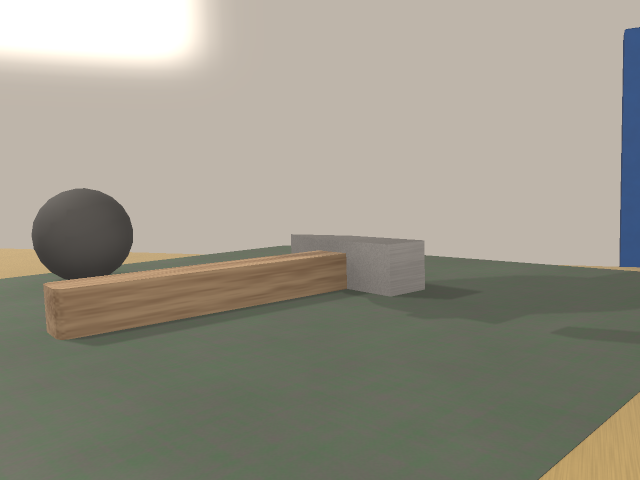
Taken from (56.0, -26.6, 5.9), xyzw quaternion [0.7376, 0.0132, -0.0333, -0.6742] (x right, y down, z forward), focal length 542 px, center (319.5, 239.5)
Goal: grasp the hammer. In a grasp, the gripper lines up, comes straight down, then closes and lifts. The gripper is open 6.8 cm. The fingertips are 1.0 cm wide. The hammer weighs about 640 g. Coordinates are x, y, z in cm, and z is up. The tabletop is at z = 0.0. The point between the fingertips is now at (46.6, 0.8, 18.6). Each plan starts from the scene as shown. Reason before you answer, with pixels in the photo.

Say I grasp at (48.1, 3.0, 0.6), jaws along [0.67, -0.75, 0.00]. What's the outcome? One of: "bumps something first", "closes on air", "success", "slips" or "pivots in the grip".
Open fingertips: (190, 283) and (247, 298)
Their height above the table: 0.6 cm
Way in: clear.
The fingers overlap it by 1.6 cm from their tips.
Width at the pads: 2.7 cm
Once gripped, the pads press on it about 5° from head-on.
Weight: about 640 g
Center of mass: (343, 263), 8.0 cm horizontally from the middle of where it's gripped
That's more twist than the pads can resist.
Answer: pivots in the grip

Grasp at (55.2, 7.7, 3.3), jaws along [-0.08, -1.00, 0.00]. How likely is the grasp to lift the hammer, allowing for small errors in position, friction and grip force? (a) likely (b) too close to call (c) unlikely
Open fingertips: (337, 236) and (348, 228)
Their height above the table: 3.3 cm
Way in: clear.
Between the pads: nothing. They close 0.4 cm short of it.
Answer: c
